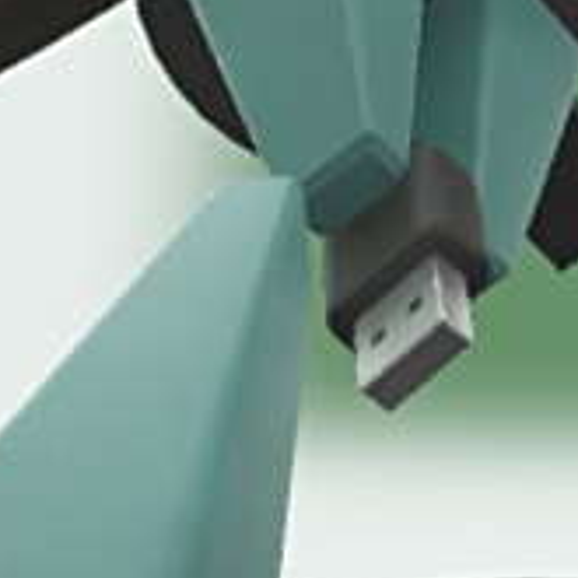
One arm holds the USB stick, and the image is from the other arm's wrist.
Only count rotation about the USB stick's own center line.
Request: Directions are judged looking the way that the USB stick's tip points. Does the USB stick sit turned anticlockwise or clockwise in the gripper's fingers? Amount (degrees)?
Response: Clockwise, 5 degrees

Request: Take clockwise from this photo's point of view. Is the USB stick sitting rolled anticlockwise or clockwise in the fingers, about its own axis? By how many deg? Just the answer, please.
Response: Anticlockwise, 5 degrees

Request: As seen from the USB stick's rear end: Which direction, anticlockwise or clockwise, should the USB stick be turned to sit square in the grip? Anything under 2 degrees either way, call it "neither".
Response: Anticlockwise
